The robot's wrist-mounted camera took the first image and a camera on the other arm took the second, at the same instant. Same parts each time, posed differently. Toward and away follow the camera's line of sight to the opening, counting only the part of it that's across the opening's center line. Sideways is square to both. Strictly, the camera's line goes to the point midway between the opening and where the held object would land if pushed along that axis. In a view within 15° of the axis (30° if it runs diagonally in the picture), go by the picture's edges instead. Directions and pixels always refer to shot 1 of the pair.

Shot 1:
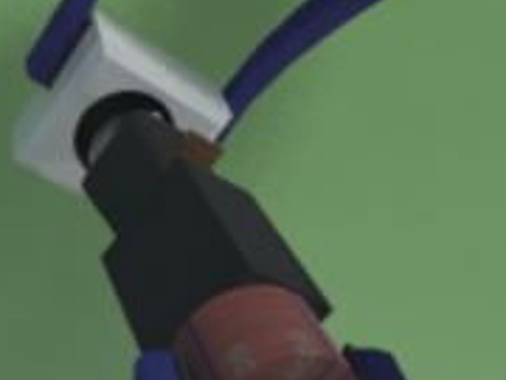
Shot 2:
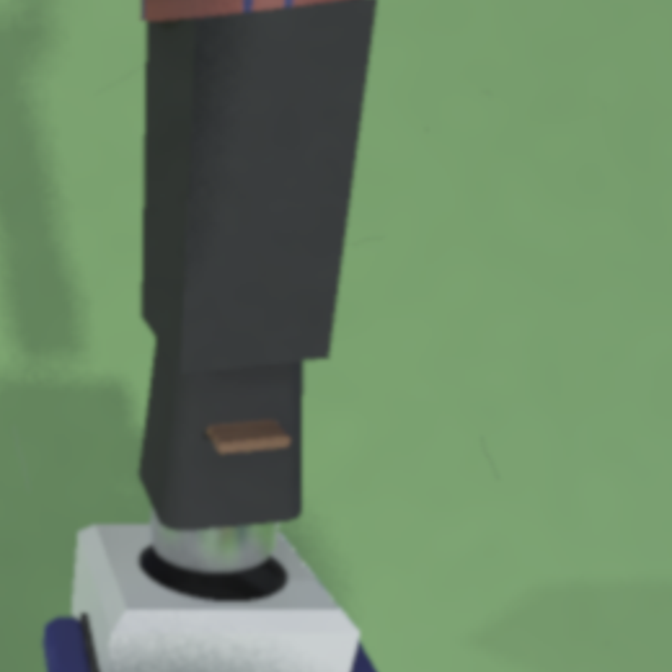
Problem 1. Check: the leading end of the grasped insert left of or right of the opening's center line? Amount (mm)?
Right, 0.8 mm
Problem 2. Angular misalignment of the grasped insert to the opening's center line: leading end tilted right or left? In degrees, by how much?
Left, 7.0 deg
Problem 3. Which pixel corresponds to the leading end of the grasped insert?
[131, 147]

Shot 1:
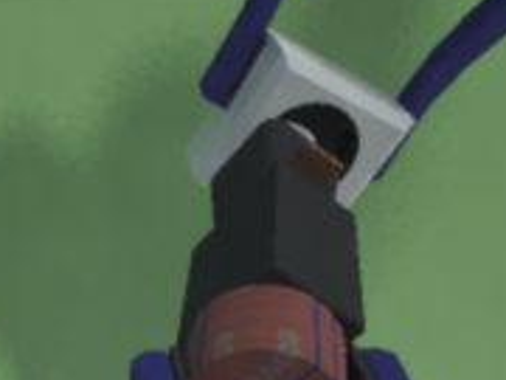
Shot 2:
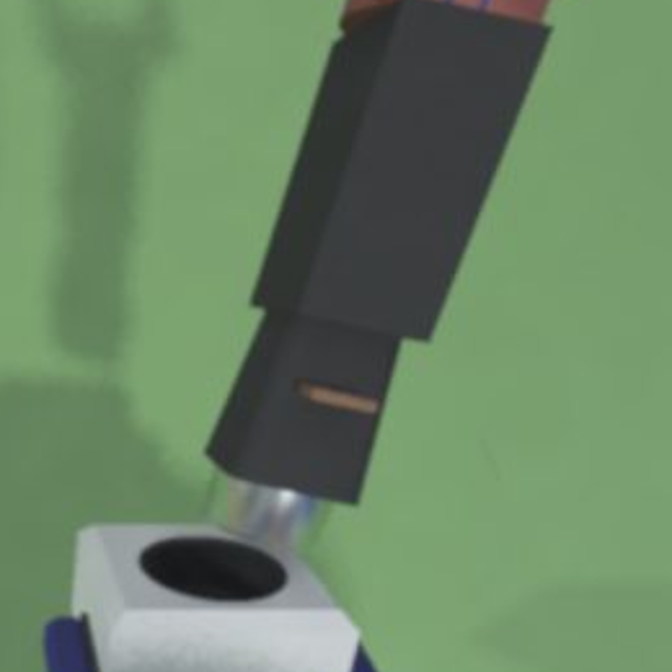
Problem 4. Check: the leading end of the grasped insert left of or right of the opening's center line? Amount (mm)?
Left, 5.7 mm
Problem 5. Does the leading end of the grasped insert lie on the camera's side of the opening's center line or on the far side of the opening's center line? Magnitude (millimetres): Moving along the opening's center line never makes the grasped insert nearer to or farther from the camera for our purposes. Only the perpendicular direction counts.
Camera's side, 4.4 mm
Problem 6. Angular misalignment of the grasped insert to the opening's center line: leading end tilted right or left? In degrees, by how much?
Right, 12.6 deg
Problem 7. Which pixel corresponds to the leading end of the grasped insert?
[274, 159]

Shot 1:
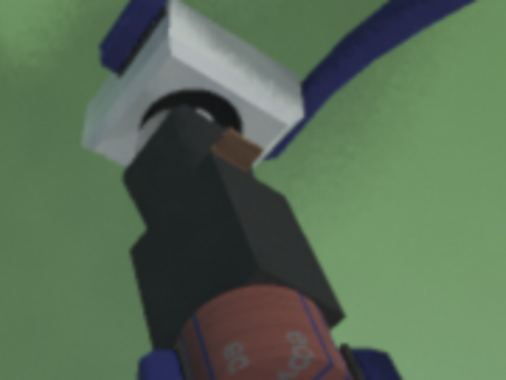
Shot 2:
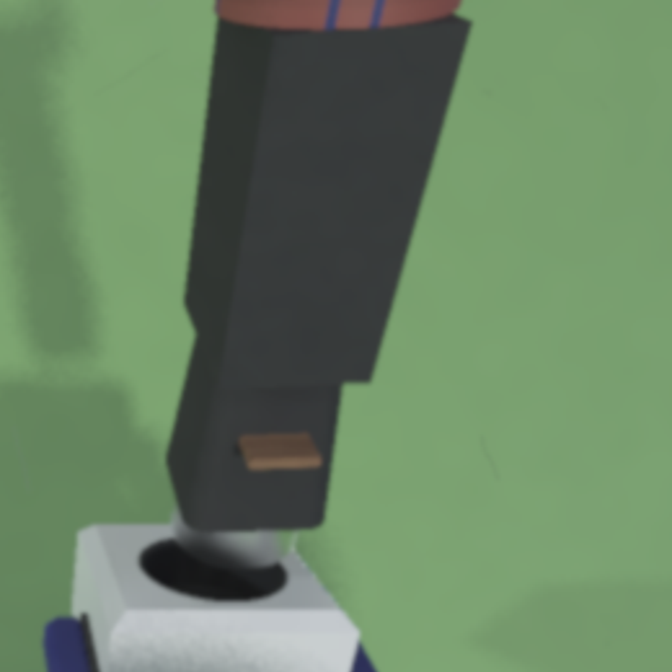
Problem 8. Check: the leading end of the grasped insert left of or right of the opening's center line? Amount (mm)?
Left, 2.4 mm
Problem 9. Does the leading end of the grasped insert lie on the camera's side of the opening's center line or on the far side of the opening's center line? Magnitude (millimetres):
Camera's side, 0.6 mm
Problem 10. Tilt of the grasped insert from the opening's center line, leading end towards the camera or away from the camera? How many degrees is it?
Away, 8.2 deg
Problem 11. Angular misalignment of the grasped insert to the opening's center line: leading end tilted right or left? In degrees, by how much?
Left, 10.5 deg
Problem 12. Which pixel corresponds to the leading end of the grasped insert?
[177, 144]

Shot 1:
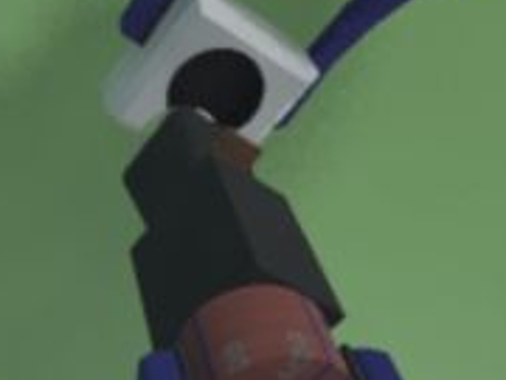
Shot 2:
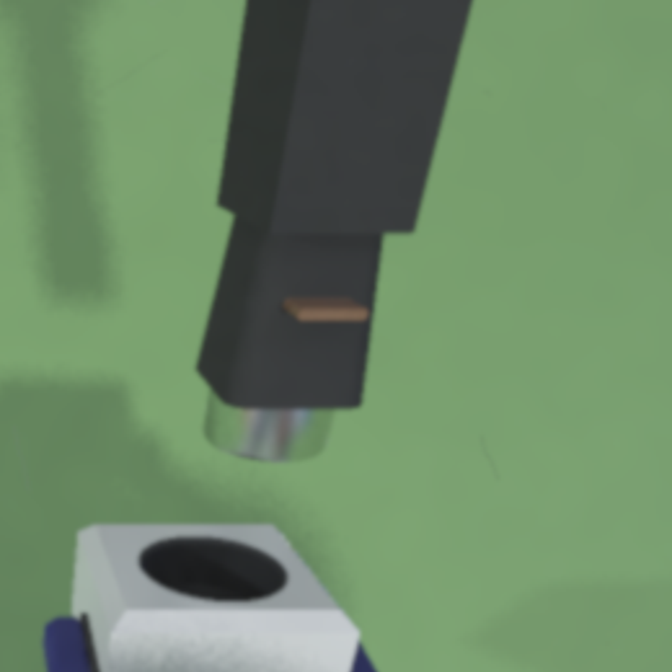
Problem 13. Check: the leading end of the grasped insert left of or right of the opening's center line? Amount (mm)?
Left, 9.6 mm
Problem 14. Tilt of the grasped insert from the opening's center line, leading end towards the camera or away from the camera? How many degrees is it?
Away, 1.0 deg
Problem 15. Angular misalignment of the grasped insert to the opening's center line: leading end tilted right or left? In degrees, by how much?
Left, 1.9 deg
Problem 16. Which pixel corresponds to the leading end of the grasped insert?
[177, 144]
